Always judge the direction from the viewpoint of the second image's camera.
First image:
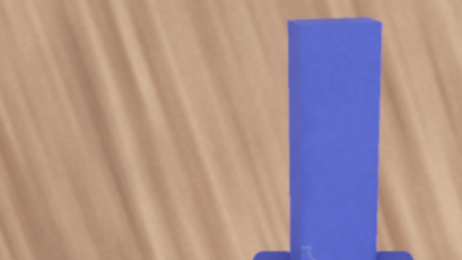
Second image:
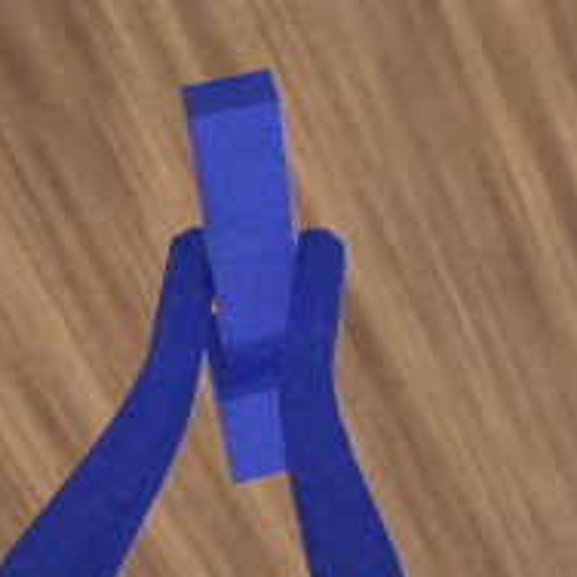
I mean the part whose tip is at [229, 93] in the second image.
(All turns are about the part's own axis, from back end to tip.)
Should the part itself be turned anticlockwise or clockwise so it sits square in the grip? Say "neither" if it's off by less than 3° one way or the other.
clockwise

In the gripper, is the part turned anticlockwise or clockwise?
anticlockwise
